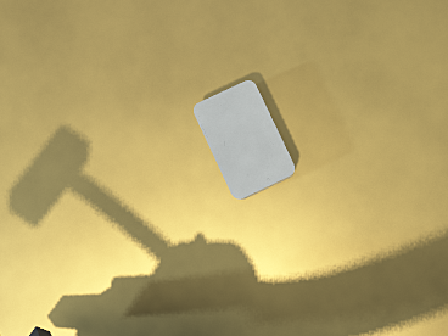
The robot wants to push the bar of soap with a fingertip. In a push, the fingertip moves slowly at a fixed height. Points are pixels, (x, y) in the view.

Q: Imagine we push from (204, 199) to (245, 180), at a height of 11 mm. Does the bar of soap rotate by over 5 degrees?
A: Yes
